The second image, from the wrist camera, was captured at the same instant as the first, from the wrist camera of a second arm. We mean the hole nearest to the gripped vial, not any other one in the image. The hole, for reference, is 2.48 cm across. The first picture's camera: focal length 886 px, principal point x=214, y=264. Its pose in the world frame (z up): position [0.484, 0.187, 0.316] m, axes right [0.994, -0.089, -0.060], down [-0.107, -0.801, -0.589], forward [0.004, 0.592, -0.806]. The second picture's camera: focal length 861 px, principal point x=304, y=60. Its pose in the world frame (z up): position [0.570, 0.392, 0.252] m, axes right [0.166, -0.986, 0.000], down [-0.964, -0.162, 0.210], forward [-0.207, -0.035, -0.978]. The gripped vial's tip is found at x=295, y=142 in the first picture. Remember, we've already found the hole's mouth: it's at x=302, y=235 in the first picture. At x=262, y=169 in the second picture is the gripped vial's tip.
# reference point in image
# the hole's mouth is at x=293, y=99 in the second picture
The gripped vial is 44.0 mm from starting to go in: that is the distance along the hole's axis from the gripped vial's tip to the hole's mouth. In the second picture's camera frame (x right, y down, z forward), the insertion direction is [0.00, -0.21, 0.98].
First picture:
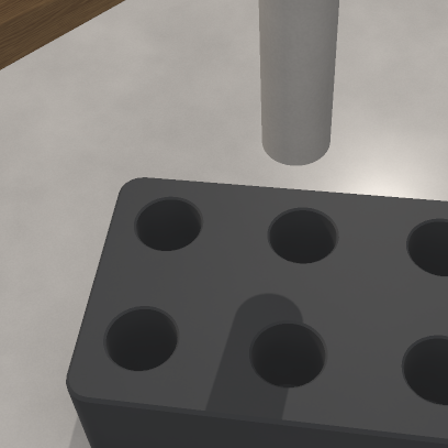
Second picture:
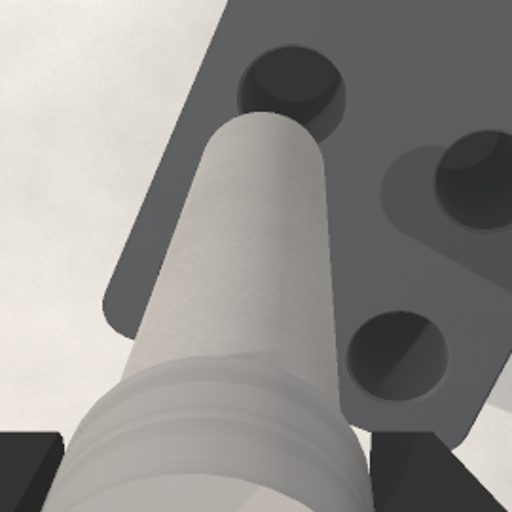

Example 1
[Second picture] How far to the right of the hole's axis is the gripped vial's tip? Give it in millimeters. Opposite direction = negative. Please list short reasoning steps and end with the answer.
Tip at x=262, y=169, hole at x=293, y=99
Gap along the axis ≈ 44.0 mm
Pushed straight in, it lands at x=271, y=106
Its miss has a component of 21.8 px to the left
Scale that way ≈ 4.3 px/mm
Offset = 21.8 / 4.3 = 5.1 mm
So: -5.1

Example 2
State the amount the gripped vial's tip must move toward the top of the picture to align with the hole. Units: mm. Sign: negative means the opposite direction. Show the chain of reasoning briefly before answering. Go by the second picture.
Tip at x=262, y=169, hole at x=293, y=99
Gap along the axis ≈ 44.0 mm
Pushed straight in, it lands at x=271, y=106
Its miss has a component of 7.2 px toward the bottom of the picture
Scale that way ≈ 4.16 px/mm
Offset = 7.2 / 4.16 = 1.7 mm
So: 1.7
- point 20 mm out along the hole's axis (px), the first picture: x=304, y=199
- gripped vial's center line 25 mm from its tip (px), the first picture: x=297, y=85
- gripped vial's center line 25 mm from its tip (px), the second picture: x=255, y=223
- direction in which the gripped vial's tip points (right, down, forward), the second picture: [0.00, -0.21, 0.98]
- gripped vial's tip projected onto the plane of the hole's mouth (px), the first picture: x=294, y=225

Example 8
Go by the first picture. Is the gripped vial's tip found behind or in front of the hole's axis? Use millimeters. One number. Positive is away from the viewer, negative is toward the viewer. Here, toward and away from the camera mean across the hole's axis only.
4.2

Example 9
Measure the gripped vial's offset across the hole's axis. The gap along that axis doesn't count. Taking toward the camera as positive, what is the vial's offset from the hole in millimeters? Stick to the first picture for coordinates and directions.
-4.2 mm
